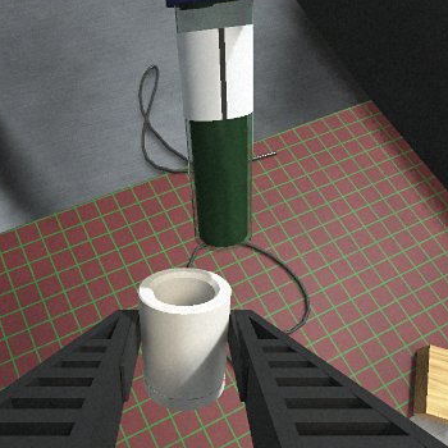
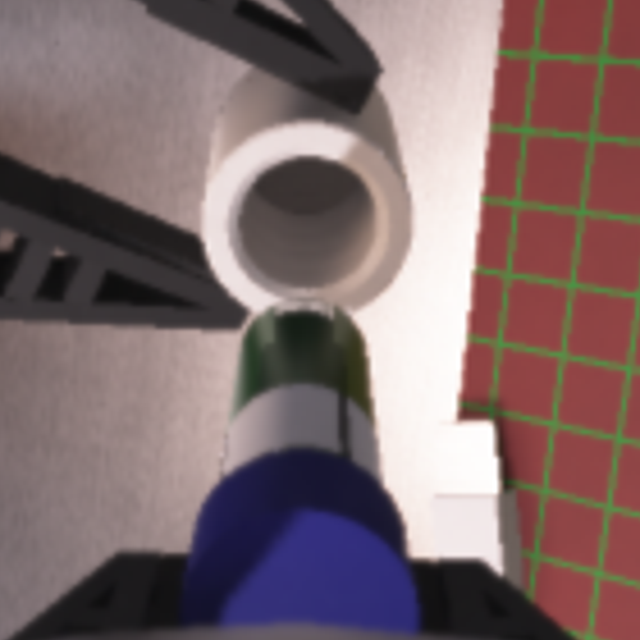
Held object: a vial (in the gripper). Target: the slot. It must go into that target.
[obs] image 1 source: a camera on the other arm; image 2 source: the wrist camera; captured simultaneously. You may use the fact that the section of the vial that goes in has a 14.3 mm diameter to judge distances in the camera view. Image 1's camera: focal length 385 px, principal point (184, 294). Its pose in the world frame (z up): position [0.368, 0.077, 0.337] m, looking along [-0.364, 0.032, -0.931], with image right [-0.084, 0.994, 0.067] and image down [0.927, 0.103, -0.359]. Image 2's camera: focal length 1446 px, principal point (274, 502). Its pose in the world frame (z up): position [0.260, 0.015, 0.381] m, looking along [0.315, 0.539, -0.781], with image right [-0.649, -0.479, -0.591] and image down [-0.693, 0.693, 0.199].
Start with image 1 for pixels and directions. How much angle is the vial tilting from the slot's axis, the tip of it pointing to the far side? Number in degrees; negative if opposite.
5
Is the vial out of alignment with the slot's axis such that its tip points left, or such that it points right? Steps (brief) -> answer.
Tip at (223, 239)
30 mm back along its center line: (217, 109)
If it were straight, that would be at (230, 107)
The difference has a component of 13.3 px left
At about 4.76 px/mm, that's 13.3 / 4.76 = 2.8 mm
Its tail end leans asin(2.8 / 30) = 5° that way, so its tip points right
Answer: Right
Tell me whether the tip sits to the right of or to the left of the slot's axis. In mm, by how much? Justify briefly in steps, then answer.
Tip at (223, 239), slot at (184, 287)
Gap along the axis ≈ 11.2 mm
Pushed straight in, it lands at (221, 279)
Its miss has a component of 36.9 px right
Scale that way ≈ 3.83 px/mm
Offset = 36.9 / 3.83 = 9.6 mm
Answer: 9.6 mm right
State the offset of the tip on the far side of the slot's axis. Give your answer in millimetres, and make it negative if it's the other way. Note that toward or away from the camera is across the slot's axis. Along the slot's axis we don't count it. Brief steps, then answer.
Image 1: tip at (223, 239), slot at (184, 287)
Image 2: tip at (303, 358), slot at (308, 227)
Let g be the gap along the axis, d the offset away from image 1's camera, and s the offset to the right in image 1
s ≈ 9.6 mm
In image 1 it looks 12.0 mm out along the axis: 0.88 g + 0.48 d - 0.03 s = 12.0
In image 2 it looks -1.2 mm across the axis (right is positive): 0.83 d - 0.56 s = -1.2
Solving: g = 11.2 mm, d = 5.0 mm
Answer: 5.0
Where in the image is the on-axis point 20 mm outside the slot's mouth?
(184, 211)
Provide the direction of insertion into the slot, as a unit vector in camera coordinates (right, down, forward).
[0.00, 0.87, 0.50]
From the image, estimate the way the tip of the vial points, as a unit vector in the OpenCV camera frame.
[0.10, 0.82, 0.56]
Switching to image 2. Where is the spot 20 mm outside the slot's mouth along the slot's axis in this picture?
(311, 297)
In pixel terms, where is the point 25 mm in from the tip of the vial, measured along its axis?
(302, 442)
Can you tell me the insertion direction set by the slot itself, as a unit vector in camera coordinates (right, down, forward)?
[0.00, -0.51, 0.86]
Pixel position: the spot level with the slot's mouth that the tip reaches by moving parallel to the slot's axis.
(302, 316)
